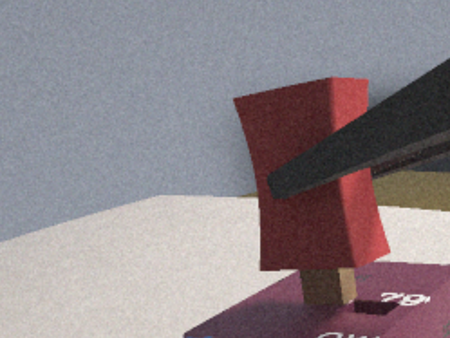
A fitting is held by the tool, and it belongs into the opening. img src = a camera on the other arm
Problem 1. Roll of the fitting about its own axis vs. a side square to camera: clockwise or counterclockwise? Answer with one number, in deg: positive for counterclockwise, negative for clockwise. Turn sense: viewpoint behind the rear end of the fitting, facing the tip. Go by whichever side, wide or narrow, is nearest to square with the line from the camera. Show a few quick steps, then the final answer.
Across its tip, its midline runs from (312, 301) to (349, 301)
Square to the camera, that would run from (309, 304) to (352, 298)
So it's rolled about 32° clockwise
Answer: -32
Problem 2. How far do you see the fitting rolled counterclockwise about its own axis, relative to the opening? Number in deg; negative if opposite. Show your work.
Across its tip, its midline runs from (312, 301) to (349, 301)
Matched to the opening, that would run from (312, 301) to (349, 301)
So it's rolled about 0°
Answer: 0
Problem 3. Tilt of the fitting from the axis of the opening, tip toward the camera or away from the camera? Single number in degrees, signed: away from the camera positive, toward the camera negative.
-5
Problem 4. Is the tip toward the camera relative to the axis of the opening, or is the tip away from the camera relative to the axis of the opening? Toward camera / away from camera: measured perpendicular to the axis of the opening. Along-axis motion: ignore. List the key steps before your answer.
Tip at (330, 301), opening at (368, 306)
Gap along the axis ≈ 0.8 mm
Pushed straight in, it lands at (331, 303)
Its miss has a component of 7.0 px away from the camera
Scale that way ≈ 1.21 px/mm
Offset = 7.0 / 1.21 = 5.8 mm
Answer: away
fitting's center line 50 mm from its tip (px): (304, 116)
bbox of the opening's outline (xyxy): [336, 299, 399, 315]
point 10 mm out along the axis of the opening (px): (364, 270)
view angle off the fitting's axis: 77°
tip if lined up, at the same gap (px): (368, 304)
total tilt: 6°
